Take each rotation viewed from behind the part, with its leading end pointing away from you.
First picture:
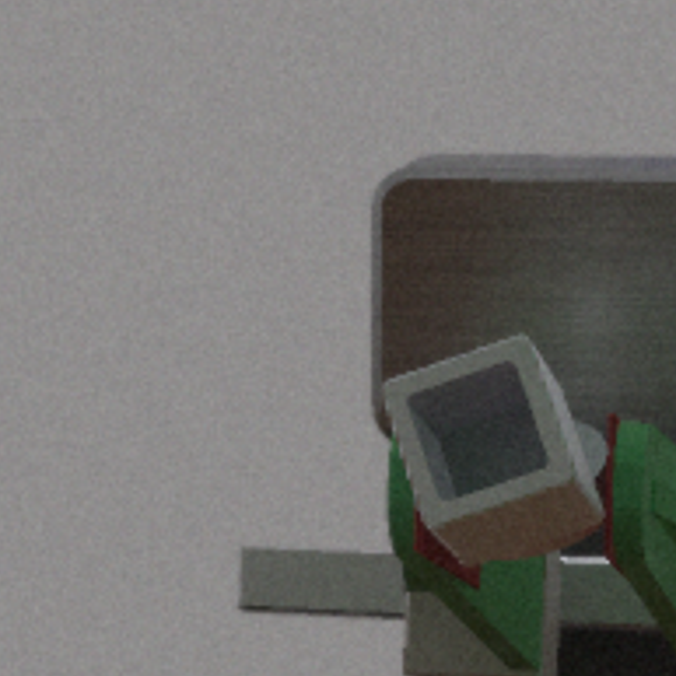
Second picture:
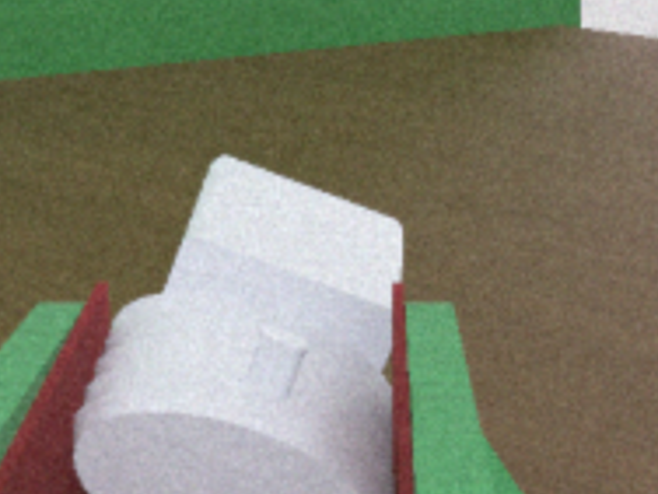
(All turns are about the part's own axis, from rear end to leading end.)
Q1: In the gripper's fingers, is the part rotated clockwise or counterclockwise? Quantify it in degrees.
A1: Clockwise, 21°

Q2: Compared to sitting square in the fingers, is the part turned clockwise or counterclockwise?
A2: Clockwise
